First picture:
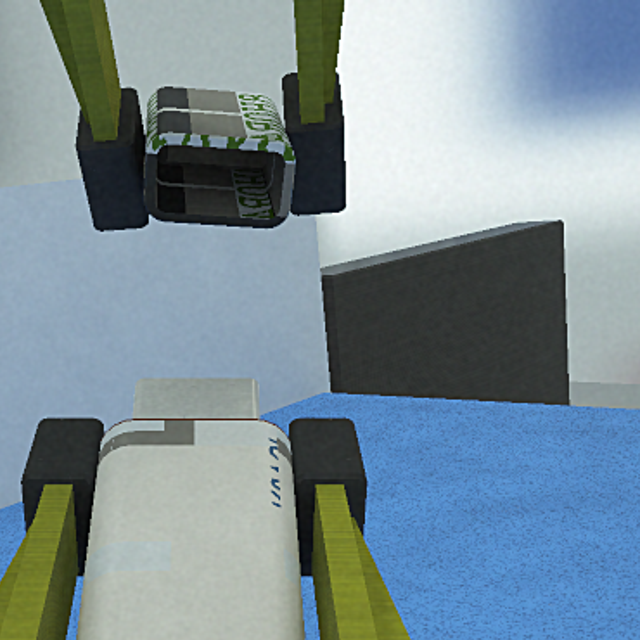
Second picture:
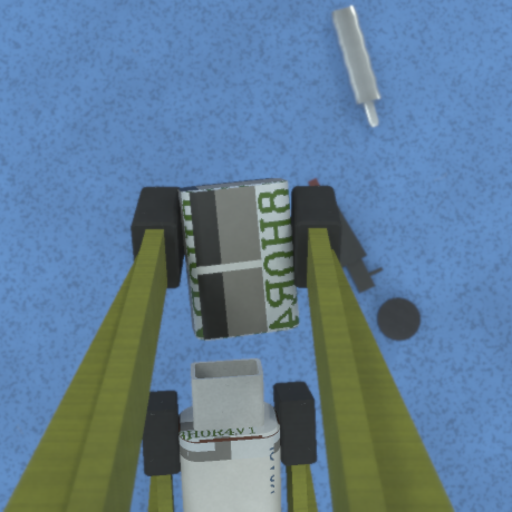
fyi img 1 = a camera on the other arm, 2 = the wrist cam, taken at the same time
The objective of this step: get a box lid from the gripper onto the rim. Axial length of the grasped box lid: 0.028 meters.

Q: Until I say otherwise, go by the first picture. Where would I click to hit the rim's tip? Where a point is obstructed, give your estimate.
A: (197, 404)

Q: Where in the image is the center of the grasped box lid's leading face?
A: (219, 182)

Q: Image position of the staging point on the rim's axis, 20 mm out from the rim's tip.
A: (199, 325)

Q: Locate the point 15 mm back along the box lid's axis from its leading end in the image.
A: (214, 153)

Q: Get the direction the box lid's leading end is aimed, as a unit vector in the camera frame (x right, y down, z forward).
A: [0.05, 0.50, -0.86]

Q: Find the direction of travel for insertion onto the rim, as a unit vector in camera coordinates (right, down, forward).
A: [0.00, 0.63, -0.77]

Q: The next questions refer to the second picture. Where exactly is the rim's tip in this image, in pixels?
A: (226, 368)

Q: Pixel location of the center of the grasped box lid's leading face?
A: (245, 326)

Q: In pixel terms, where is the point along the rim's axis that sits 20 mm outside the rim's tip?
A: (223, 289)

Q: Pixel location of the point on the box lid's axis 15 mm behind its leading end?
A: (238, 252)

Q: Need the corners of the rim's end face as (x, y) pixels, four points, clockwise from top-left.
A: (190, 362), (259, 358), (263, 375), (191, 380)

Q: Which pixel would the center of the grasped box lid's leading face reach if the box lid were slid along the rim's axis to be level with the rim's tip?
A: (248, 419)

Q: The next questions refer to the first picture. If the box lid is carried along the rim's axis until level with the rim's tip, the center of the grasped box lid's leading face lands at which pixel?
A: (219, 256)

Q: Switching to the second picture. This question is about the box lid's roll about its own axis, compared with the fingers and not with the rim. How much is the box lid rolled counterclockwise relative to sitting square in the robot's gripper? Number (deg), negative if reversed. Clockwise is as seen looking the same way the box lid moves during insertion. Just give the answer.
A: 10

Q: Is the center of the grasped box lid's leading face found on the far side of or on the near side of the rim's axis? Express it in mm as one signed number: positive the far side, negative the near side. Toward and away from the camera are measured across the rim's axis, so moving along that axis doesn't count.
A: -22.4

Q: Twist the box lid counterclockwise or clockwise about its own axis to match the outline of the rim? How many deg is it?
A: 5° clockwise

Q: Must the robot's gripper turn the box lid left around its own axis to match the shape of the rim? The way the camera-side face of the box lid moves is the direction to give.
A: Yes

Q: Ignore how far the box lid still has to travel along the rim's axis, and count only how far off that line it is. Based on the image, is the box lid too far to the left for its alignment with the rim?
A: No

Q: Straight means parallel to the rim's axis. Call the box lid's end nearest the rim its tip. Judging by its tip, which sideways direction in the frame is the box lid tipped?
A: Right

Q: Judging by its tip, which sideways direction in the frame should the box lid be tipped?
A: Left

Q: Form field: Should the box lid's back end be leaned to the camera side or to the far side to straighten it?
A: The back end should be leaned 9° to the camera side.

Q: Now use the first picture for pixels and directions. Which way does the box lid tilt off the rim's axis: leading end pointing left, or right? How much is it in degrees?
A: 3° right

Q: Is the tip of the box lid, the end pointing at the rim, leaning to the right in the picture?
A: Yes
